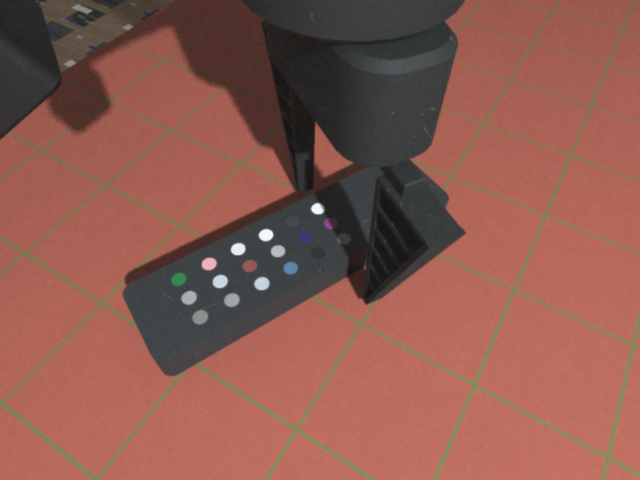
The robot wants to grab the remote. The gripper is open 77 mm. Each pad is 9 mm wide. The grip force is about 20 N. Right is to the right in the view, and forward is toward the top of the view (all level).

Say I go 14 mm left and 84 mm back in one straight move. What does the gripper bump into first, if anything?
The remote
